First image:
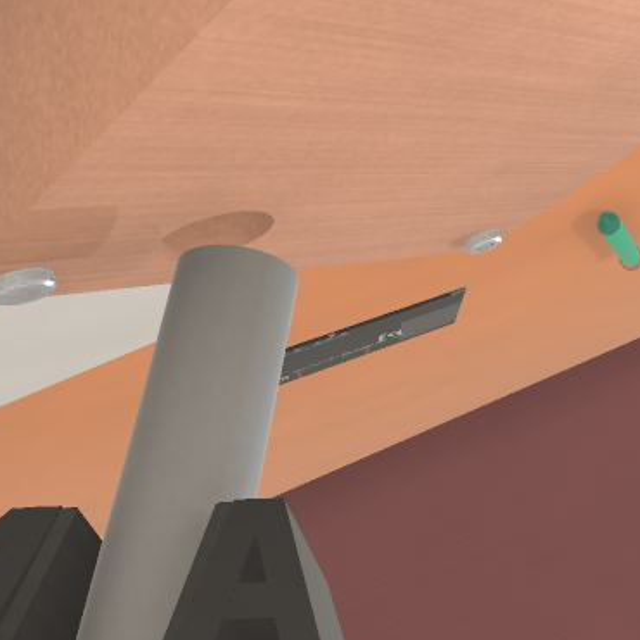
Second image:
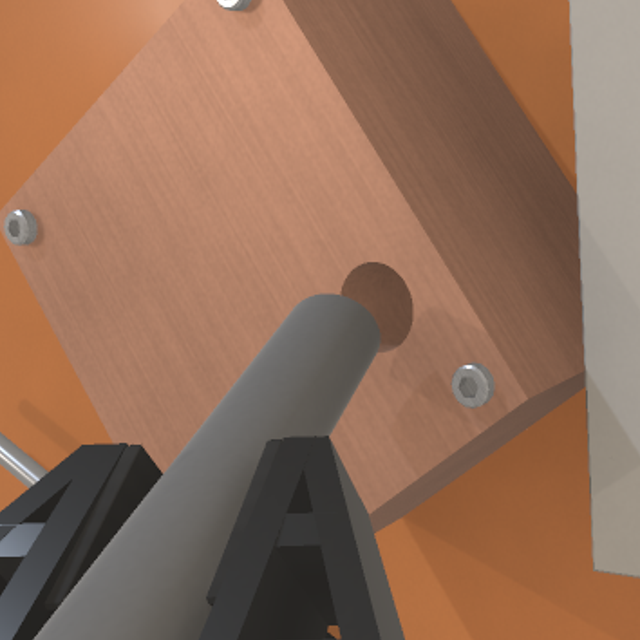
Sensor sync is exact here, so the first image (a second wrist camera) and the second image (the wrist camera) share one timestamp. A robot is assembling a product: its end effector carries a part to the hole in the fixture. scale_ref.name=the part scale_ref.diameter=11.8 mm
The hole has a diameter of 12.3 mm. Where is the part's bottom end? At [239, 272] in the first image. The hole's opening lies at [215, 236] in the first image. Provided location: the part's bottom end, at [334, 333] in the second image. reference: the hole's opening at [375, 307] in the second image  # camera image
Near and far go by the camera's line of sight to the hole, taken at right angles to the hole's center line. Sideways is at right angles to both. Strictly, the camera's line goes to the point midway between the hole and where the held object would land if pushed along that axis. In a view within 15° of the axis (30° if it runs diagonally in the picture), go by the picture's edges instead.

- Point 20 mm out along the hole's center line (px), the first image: [276, 406]
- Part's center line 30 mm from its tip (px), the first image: [172, 563]
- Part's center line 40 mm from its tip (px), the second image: [174, 572]
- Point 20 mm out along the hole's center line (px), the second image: [252, 338]
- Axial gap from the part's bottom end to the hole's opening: 5.7 mm
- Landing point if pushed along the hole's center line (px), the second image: [365, 324]
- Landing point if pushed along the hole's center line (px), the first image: [222, 224]

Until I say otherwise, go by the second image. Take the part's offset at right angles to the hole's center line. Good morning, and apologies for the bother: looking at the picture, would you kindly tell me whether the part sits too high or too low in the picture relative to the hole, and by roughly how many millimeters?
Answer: Too low, by 1.9 mm

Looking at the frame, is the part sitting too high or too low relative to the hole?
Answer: Too low

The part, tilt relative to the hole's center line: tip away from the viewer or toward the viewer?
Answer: Away

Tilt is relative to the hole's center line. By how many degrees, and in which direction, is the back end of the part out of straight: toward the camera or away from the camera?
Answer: 16.3°, toward the camera

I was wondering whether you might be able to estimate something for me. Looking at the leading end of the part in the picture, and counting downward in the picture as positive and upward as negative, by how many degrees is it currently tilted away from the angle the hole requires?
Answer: -24.4°

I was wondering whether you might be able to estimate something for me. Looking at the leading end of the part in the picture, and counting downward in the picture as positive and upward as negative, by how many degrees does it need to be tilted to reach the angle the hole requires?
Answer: +24.4°

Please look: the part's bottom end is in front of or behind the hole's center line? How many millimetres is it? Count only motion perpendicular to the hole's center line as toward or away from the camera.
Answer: Behind, 2.5 mm

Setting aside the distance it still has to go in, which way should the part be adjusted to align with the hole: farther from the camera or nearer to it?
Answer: Nearer

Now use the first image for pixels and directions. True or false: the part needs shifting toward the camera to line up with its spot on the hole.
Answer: False
